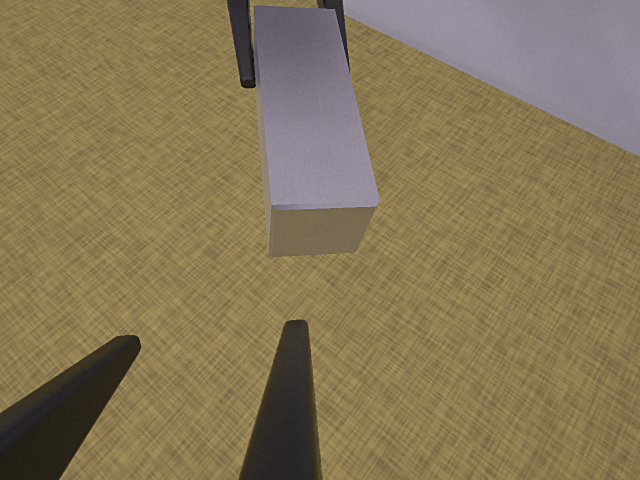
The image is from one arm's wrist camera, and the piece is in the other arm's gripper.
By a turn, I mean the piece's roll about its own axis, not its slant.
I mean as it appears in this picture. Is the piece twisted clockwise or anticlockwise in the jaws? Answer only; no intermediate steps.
clockwise
